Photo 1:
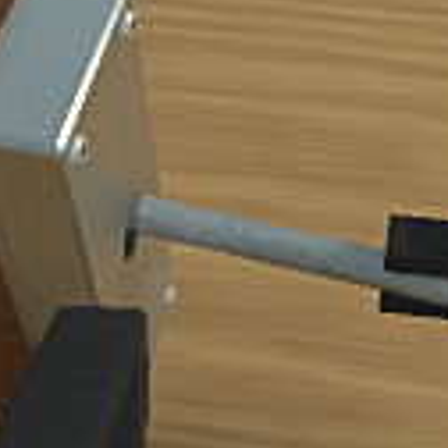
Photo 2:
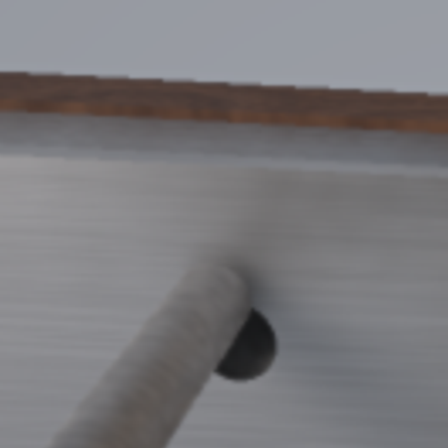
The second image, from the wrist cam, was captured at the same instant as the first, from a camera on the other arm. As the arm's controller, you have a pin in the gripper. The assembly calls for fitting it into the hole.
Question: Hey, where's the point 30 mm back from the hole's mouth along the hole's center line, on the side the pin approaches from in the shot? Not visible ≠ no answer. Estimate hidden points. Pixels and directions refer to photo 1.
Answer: (272, 265)
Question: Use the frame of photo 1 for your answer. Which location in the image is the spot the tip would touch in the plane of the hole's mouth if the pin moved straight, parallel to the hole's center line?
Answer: (137, 213)
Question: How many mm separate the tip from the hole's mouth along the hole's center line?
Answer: 0 mm
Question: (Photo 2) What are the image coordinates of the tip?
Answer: (216, 296)
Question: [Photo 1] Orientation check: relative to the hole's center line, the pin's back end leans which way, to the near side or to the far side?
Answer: near side
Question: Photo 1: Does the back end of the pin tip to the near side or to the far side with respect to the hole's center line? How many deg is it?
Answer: near side, 3°
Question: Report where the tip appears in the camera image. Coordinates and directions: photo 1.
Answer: (139, 213)
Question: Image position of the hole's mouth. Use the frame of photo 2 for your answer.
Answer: (235, 342)
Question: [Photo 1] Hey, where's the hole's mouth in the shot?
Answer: (130, 238)
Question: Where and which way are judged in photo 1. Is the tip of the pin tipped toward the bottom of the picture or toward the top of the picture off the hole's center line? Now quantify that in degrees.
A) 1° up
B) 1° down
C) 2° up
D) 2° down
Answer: C
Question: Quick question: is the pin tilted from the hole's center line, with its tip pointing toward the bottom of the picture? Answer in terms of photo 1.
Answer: no
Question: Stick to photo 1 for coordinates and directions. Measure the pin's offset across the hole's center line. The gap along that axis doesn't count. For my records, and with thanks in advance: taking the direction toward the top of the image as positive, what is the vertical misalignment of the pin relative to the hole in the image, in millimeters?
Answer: +5 mm
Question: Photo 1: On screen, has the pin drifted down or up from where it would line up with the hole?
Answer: Up
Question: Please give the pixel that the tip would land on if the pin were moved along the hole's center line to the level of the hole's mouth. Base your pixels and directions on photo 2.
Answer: (216, 295)
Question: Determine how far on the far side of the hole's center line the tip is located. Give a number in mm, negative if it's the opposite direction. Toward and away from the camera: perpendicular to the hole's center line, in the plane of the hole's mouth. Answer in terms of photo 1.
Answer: 2
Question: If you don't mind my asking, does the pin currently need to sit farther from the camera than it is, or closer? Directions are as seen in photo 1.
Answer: closer
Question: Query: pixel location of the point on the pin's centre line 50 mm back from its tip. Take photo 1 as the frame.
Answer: (374, 267)
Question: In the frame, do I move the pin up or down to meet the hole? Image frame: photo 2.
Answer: down
